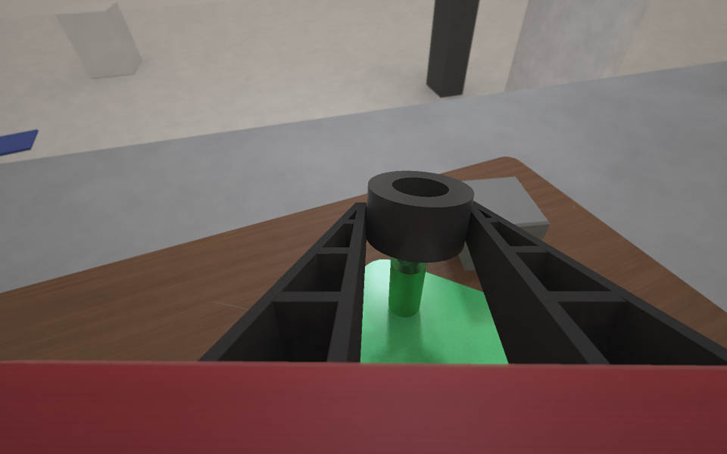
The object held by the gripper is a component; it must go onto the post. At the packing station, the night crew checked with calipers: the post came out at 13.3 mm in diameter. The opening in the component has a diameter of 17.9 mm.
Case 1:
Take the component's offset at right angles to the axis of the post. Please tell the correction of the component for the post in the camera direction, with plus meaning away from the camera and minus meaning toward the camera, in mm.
+1 mm
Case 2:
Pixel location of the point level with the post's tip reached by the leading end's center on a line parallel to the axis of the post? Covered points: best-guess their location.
[411, 258]
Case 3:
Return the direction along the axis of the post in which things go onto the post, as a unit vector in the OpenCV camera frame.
[0.02, 0.73, 0.68]
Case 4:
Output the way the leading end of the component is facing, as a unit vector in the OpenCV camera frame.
[-0.05, 0.90, 0.43]
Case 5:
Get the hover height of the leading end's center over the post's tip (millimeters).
11
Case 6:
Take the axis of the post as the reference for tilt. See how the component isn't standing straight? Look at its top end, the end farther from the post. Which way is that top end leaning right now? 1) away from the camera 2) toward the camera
1
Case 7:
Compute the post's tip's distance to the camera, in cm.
12.5 cm
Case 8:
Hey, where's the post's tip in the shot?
[409, 256]
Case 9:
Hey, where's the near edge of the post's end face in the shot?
[408, 266]
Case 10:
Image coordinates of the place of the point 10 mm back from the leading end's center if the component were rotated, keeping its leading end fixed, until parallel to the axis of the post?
[416, 215]
